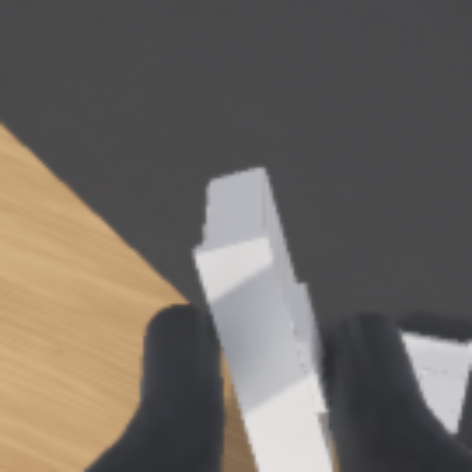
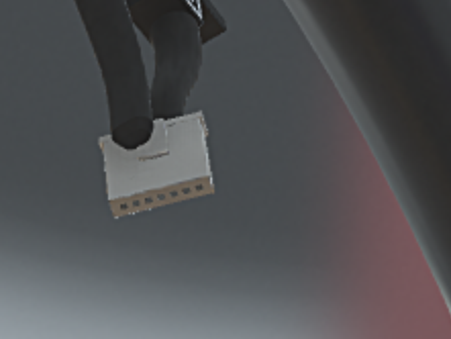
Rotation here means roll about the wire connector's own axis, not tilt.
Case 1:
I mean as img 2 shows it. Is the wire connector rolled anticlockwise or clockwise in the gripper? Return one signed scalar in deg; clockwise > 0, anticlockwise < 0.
19

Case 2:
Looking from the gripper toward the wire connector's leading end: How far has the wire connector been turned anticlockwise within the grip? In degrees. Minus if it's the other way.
19

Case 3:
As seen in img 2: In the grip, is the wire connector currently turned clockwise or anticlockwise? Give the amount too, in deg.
19 degrees clockwise

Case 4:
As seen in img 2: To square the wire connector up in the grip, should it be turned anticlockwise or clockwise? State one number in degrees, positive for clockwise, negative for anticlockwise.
-19
